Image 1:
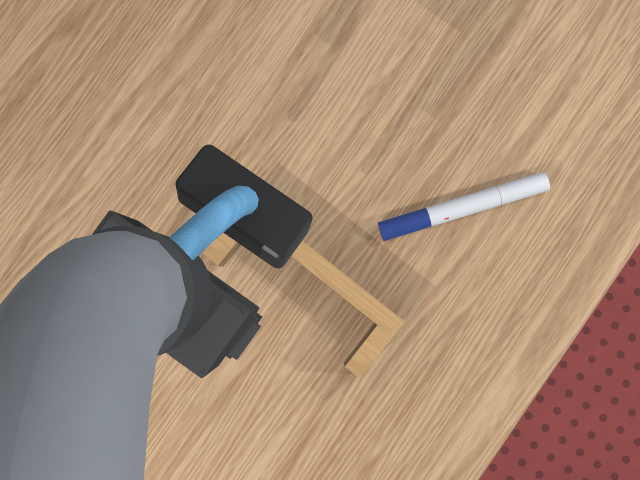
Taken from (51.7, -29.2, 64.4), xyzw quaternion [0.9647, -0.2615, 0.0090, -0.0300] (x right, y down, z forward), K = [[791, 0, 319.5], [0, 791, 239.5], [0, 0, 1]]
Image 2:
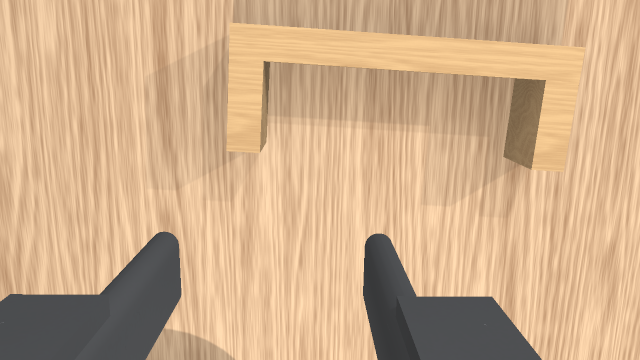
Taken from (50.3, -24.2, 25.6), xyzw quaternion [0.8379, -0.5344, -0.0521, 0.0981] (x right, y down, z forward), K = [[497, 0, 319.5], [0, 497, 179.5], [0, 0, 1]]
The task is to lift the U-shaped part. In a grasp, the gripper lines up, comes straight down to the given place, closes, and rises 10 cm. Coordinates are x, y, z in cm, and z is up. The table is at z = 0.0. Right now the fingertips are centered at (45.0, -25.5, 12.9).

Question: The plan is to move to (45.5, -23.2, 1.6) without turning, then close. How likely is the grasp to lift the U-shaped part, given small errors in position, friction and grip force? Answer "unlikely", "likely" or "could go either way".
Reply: likely

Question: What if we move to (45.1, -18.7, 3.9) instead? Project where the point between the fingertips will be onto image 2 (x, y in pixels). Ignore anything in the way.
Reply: (144, 124)

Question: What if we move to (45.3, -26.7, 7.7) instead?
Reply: (313, 221)
